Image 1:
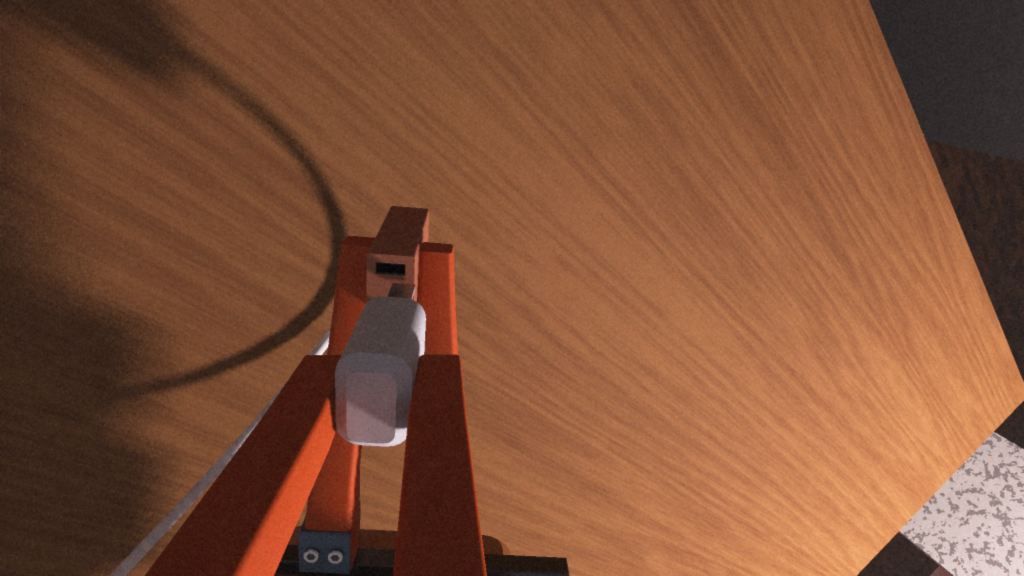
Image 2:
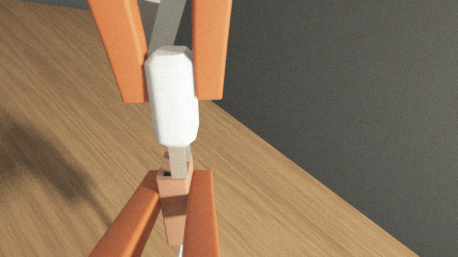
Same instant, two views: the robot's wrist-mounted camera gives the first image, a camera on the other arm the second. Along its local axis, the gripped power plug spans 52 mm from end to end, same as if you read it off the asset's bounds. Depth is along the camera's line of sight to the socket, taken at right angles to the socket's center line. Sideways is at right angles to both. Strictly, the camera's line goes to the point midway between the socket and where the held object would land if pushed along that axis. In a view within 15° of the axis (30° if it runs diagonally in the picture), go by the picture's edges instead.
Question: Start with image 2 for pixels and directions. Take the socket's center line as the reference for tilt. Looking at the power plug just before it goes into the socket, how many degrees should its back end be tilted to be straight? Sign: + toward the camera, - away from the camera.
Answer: +3°
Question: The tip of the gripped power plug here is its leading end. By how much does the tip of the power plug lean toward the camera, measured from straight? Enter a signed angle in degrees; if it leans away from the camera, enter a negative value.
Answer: 3°
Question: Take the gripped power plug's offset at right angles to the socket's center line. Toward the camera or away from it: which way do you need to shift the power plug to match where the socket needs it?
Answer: Away
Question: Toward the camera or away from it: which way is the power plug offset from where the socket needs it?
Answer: Toward
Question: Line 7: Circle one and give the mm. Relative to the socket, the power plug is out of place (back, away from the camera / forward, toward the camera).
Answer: Forward, toward the camera, 5.3 mm
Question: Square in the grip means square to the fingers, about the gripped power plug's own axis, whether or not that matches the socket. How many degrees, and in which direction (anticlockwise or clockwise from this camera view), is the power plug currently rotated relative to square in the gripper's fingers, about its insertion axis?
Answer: 5°, clockwise
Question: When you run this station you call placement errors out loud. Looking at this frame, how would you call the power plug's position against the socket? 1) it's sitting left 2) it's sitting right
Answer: 2
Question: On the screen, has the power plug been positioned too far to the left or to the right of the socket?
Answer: It has been positioned too far to the right.
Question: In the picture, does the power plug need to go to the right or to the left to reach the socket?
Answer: It needs to go to the left.
